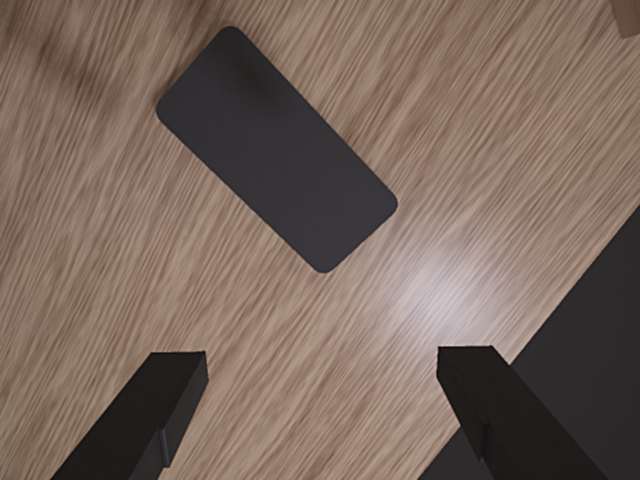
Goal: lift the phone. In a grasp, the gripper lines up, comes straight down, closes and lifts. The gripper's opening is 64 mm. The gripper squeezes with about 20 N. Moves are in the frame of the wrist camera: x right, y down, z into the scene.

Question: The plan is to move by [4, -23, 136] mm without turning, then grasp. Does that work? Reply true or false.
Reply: false

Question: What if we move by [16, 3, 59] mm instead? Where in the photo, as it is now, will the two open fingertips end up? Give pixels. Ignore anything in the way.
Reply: [283, 327] and [431, 324]

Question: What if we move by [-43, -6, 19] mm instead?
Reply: [92, 329] and [287, 325]
